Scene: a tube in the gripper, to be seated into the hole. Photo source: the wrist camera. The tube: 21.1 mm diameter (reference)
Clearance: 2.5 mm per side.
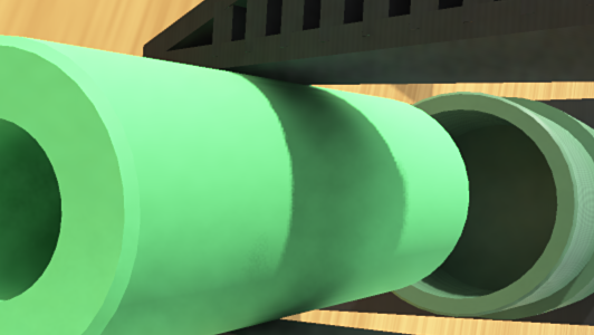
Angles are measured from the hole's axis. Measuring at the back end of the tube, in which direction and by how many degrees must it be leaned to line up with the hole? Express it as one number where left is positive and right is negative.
-3°
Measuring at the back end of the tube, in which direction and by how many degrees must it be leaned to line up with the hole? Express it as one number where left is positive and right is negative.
-3°
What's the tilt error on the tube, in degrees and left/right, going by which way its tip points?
3° right
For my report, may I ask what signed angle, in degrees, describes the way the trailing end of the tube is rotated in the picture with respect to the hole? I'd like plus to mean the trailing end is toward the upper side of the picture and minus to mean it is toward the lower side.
-3°
